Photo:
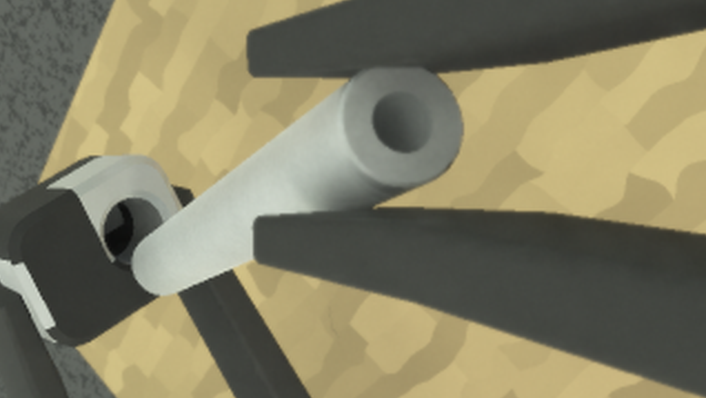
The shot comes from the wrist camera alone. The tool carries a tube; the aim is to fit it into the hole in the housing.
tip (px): [162, 263]
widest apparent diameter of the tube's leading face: 63 px
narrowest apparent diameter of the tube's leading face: 61 px
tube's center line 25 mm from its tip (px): [188, 248]
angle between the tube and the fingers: 25.2 deg
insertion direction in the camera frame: [-0.38, 0.02, 0.92]
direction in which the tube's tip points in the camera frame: [-0.12, 0.21, 0.97]
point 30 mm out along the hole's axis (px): [210, 240]
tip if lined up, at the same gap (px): [141, 231]
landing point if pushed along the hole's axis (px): [158, 263]
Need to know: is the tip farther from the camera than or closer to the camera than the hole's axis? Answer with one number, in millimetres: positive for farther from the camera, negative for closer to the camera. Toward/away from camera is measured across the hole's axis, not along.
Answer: 6
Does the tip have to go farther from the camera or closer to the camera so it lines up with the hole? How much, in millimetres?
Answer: 6 mm closer
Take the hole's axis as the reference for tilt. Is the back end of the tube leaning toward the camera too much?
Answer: Yes
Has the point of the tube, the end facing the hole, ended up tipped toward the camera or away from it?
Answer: Away from it
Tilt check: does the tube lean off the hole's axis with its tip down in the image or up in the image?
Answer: down
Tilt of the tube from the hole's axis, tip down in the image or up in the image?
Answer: down
